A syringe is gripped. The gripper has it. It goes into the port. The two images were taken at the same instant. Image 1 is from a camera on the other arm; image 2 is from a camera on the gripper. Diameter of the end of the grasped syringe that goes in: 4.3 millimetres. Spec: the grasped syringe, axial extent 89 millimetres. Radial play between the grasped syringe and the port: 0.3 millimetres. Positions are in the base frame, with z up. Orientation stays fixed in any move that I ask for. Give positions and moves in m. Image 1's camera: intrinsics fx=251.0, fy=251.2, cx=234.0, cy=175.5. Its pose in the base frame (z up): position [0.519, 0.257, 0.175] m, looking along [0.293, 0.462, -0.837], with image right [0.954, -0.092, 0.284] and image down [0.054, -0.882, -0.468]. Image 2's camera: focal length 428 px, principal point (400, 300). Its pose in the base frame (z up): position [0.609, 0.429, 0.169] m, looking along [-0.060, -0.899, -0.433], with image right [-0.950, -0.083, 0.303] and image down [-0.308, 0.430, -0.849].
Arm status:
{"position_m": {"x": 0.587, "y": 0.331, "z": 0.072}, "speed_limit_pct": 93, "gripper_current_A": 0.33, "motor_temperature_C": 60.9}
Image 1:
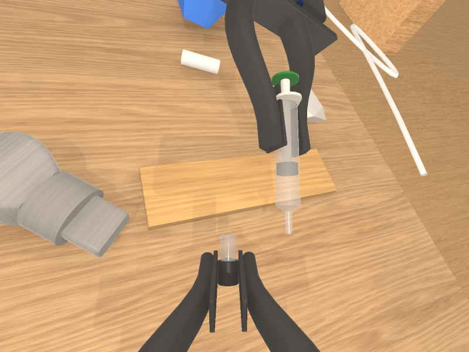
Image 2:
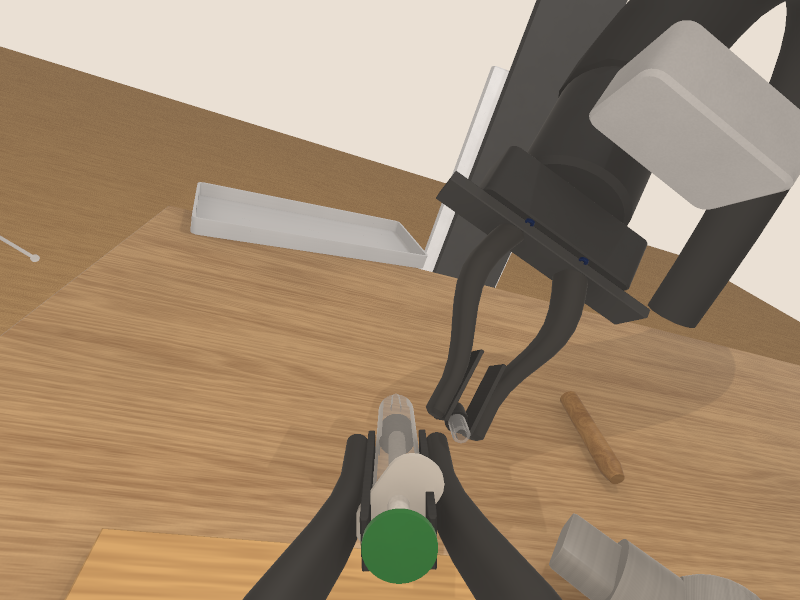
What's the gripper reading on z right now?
0.072 m

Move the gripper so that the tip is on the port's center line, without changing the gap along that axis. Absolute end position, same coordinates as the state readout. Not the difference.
{"x": 0.556, "y": 0.333, "z": 0.065}
